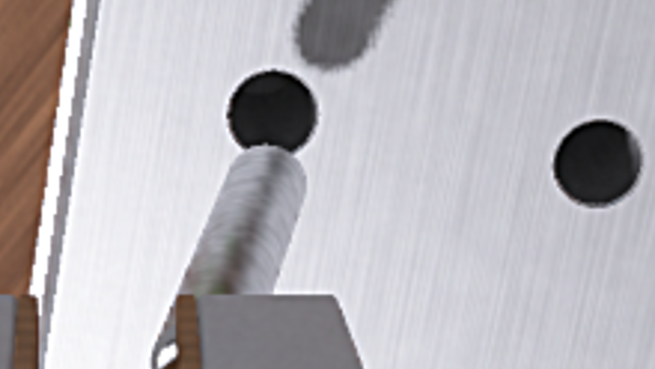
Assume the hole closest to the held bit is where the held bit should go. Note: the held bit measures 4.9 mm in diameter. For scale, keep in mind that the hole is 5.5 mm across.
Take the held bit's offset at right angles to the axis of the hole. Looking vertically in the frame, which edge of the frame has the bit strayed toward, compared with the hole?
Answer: The bottom edge

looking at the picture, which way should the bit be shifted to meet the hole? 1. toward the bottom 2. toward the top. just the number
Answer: 2

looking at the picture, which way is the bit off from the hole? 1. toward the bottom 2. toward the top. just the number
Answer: 1

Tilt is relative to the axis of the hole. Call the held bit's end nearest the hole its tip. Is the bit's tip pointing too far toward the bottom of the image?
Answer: No

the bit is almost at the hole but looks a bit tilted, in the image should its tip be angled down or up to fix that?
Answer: its tip should be angled down.

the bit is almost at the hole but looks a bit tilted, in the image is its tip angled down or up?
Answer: its tip is angled up.

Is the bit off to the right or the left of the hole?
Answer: It's off to the left.

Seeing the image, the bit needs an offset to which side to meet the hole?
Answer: The right

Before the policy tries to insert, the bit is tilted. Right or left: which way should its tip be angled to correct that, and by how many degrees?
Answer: Left, 9 degrees

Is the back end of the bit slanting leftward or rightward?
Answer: It slants leftward.

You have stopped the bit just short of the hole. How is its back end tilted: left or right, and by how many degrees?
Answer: Left, 9°
